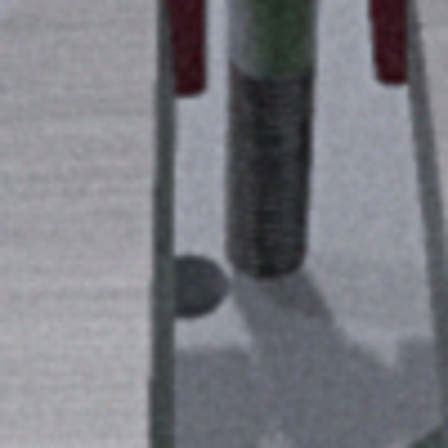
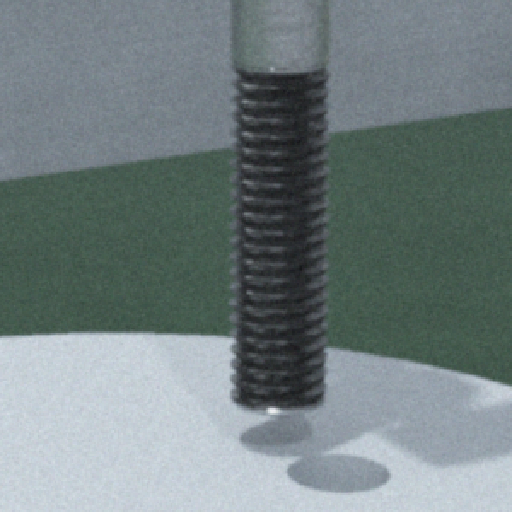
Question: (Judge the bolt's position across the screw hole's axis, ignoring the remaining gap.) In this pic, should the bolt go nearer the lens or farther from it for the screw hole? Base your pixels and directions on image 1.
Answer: Nearer

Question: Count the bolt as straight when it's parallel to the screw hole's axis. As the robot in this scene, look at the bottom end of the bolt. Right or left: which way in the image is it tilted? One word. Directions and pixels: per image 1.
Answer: left

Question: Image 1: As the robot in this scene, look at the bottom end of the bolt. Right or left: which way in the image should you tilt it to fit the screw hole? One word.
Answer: right

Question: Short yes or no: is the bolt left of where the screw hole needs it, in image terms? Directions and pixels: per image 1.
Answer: No

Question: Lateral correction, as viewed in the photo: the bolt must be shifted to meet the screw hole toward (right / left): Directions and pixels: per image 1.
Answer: Left
